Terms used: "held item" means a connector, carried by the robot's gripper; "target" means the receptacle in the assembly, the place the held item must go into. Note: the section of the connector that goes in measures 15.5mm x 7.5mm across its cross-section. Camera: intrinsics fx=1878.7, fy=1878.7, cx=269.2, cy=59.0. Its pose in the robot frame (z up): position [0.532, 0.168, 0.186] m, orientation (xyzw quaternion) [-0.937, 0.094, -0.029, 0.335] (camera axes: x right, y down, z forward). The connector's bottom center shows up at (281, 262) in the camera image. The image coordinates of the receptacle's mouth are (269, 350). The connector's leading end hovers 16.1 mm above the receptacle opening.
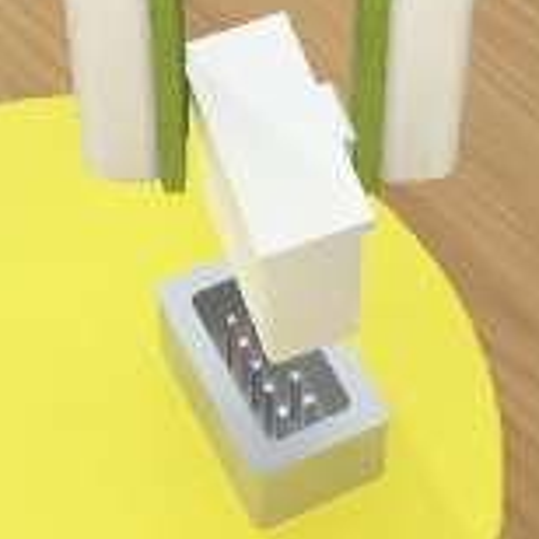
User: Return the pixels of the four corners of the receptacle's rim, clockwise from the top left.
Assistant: (187, 296), (270, 261), (354, 406), (268, 444)
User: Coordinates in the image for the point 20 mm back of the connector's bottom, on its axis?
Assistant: (273, 146)
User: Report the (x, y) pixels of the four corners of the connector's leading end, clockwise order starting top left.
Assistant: (202, 194), (291, 163), (362, 334), (270, 367)
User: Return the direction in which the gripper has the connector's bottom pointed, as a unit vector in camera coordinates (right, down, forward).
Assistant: [0.03, 0.49, 0.87]
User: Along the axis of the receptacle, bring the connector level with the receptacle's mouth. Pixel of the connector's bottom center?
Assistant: (281, 367)
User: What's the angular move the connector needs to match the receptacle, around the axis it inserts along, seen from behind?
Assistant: 6 degrees counterclockwise
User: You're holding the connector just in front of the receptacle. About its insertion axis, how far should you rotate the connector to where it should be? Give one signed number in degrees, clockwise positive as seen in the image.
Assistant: -6°
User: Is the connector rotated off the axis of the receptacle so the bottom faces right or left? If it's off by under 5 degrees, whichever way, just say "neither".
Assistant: neither
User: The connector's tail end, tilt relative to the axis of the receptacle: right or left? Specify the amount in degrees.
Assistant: Left, 1 degree
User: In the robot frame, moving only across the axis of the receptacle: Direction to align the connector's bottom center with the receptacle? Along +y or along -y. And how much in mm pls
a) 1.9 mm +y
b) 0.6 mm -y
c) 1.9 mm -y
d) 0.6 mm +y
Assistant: a
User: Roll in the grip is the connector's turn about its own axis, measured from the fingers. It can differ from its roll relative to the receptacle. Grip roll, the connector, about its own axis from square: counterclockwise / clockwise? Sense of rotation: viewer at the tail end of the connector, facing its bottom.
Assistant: Counterclockwise
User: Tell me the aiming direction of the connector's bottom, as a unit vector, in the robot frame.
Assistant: [0.05, 0.16, -0.99]
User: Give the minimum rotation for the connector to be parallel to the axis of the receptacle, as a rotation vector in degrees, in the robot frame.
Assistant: [-9, 3, 0]
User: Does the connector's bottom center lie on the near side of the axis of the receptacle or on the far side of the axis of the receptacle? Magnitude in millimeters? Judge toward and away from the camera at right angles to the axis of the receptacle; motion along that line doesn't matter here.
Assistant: Near side, 1.7 mm
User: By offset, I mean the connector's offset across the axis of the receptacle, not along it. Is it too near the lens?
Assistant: Yes
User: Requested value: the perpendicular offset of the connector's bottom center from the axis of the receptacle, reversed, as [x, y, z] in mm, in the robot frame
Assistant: [-0.7, 1.9, 0.0]
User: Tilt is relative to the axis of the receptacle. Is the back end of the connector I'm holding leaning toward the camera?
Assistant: Yes.
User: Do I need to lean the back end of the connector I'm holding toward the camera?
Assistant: No.
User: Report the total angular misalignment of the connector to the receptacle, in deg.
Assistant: 10 degrees
